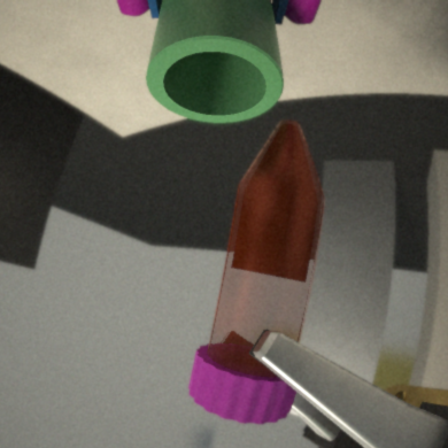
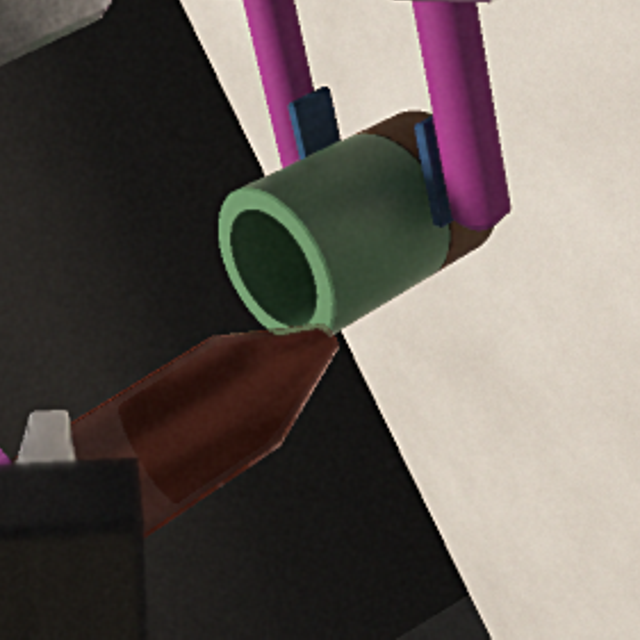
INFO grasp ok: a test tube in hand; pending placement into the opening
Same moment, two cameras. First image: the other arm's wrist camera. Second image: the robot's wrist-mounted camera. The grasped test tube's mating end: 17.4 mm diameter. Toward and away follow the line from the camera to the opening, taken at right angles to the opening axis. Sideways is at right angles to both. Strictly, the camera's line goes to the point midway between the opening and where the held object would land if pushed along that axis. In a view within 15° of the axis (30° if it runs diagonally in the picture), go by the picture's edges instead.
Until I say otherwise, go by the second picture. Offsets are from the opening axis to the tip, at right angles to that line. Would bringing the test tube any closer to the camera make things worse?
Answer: Yes
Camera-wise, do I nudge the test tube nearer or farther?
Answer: farther
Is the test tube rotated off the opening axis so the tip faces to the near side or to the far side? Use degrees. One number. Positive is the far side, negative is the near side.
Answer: -9
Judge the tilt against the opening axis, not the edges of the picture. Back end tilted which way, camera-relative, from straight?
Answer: Away from the camera.
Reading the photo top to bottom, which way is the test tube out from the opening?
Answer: Toward the bottom
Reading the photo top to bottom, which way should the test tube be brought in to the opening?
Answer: Toward the top
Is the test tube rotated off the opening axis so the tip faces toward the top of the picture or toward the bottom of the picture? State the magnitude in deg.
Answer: up, 2°
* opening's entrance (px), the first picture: (214, 87)
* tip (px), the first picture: (289, 124)
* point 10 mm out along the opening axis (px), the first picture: (213, 126)
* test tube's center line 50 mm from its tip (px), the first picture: (248, 364)
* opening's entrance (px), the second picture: (271, 268)
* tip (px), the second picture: (328, 336)
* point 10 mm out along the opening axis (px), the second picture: (223, 293)
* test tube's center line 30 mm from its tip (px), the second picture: (158, 445)
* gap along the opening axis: 4 mm
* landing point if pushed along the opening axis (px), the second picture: (348, 324)
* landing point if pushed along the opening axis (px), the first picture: (288, 109)
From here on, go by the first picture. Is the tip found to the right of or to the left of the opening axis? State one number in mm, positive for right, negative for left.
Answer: 15
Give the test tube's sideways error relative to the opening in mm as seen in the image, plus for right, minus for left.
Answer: +15 mm
